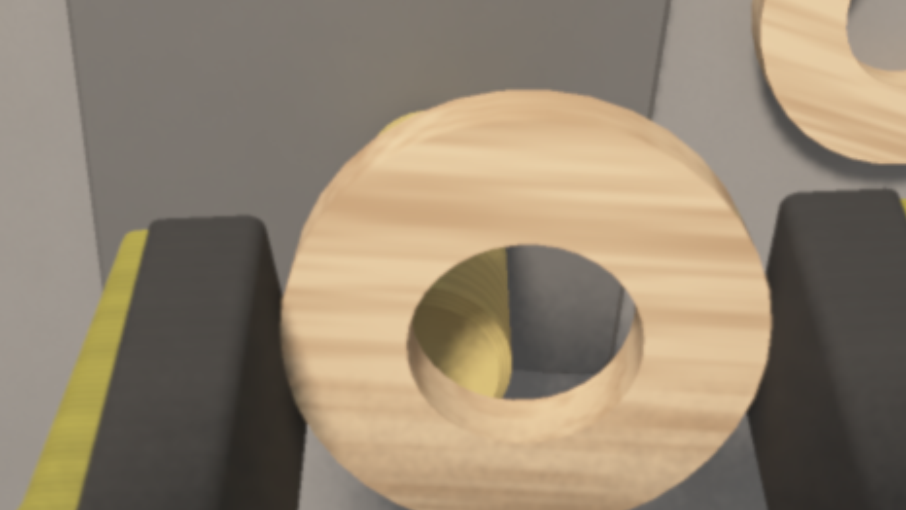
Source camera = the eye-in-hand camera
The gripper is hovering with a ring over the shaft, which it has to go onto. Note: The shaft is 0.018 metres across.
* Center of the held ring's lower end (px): (522, 309)
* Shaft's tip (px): (419, 373)
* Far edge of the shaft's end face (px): (420, 436)
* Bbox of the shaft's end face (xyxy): [340, 305, 499, 436]
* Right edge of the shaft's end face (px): (499, 373)
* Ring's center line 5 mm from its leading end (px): (524, 341)
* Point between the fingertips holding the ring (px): (522, 309)
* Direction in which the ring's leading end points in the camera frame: [0.00, -0.54, 0.84]
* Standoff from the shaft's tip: 8.6 mm
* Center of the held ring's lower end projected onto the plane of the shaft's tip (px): (518, 260)
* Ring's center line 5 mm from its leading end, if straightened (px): (524, 341)
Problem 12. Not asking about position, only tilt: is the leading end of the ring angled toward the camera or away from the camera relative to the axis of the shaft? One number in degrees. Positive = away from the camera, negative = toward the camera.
0
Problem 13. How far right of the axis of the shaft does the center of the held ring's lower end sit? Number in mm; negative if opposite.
9.3
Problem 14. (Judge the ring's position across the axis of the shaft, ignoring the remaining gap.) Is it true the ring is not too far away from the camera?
Yes
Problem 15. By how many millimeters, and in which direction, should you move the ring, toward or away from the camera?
12.6 mm away from the camera
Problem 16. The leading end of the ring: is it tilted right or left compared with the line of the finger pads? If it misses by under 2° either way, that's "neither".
neither
